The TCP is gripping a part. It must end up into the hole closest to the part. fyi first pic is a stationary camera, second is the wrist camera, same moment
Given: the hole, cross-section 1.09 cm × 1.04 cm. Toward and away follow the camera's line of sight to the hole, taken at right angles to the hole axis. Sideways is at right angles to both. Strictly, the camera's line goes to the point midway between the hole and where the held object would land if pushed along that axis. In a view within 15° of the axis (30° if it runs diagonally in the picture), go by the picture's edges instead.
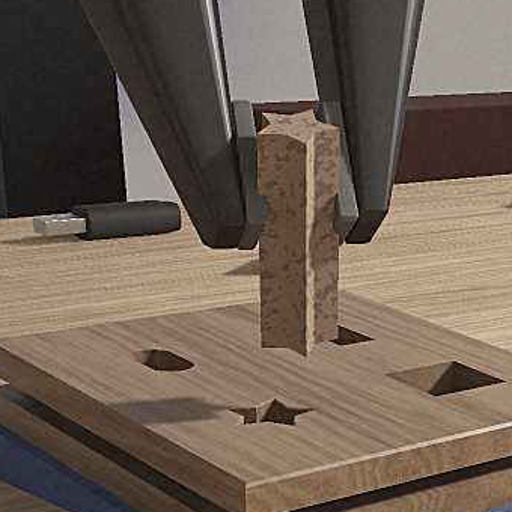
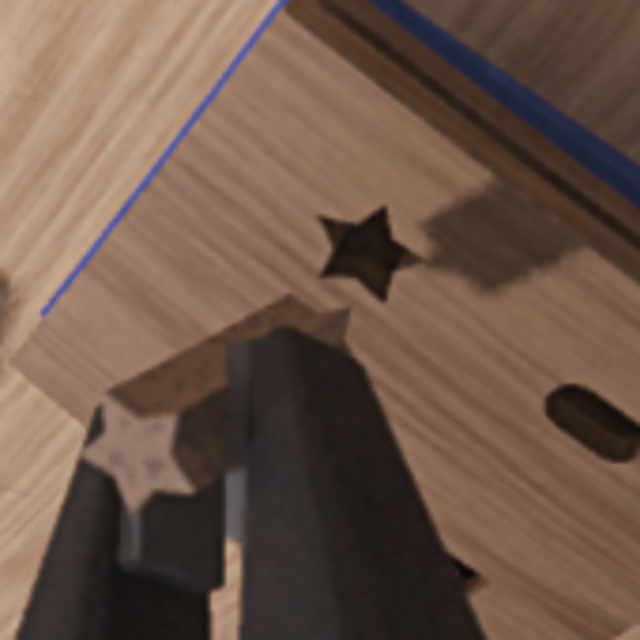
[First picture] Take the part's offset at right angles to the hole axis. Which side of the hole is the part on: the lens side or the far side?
the far side

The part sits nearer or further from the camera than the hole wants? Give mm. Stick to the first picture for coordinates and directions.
Further, 3.4 mm.

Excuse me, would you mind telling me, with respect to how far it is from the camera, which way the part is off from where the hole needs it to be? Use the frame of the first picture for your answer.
Too far from the camera

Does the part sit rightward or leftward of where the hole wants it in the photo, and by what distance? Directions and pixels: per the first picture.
Rightward, 3.4 mm

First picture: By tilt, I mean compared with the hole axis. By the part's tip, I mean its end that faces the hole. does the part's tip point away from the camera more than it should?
yes

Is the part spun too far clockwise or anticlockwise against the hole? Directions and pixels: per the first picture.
clockwise

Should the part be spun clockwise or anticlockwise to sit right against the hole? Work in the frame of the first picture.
anticlockwise

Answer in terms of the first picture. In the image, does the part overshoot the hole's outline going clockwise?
Yes.
